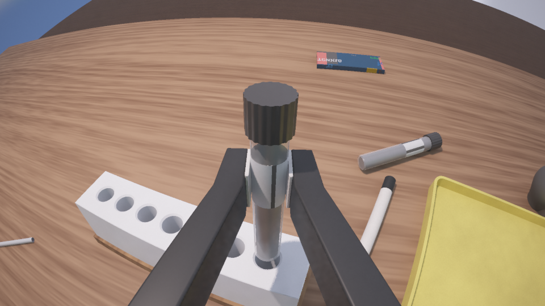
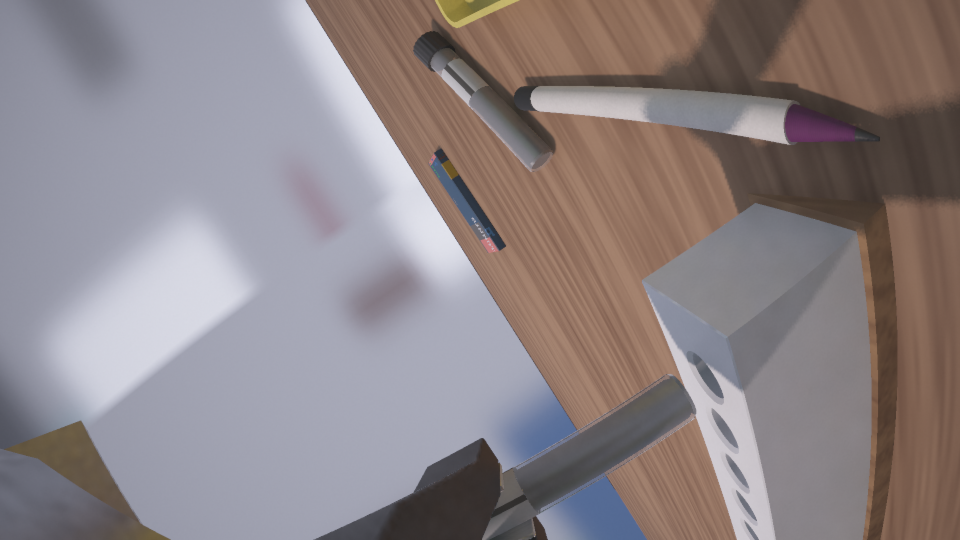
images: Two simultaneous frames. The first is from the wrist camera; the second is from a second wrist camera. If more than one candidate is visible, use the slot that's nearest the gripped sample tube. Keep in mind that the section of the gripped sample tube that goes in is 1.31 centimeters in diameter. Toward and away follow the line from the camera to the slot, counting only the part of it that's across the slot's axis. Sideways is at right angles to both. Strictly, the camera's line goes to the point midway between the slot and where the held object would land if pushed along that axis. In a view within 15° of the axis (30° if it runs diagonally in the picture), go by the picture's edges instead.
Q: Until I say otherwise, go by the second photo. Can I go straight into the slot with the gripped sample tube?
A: Yes. It's lined up and straight, so guide it straight in.

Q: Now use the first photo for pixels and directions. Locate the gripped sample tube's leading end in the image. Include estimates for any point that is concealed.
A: (267, 251)

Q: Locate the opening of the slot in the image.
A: (267, 257)

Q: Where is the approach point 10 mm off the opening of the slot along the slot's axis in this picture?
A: (267, 248)

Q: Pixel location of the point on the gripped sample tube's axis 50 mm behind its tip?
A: (268, 184)

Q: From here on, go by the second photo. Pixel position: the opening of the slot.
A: (705, 378)

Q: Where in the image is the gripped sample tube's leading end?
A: (682, 394)

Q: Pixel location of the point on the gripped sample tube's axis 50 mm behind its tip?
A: (503, 502)

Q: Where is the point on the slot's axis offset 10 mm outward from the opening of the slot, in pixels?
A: (671, 401)

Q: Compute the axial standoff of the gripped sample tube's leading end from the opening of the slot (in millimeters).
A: 6.9 mm

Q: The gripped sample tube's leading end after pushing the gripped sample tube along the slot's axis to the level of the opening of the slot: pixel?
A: (705, 378)

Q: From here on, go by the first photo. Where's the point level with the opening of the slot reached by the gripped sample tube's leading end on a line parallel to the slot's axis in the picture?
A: (267, 257)
